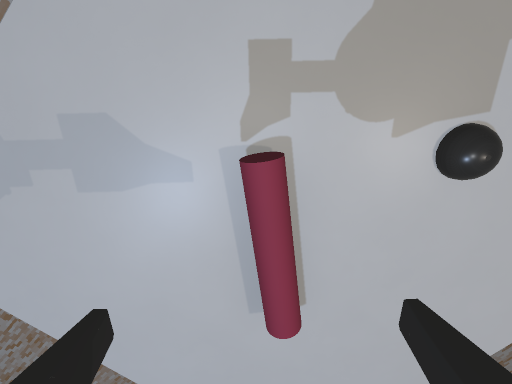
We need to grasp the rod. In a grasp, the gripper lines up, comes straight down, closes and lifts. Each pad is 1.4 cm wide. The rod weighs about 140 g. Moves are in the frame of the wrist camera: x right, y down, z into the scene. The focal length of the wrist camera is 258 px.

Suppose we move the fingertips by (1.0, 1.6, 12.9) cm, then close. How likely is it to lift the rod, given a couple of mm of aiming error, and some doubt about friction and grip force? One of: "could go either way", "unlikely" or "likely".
could go either way
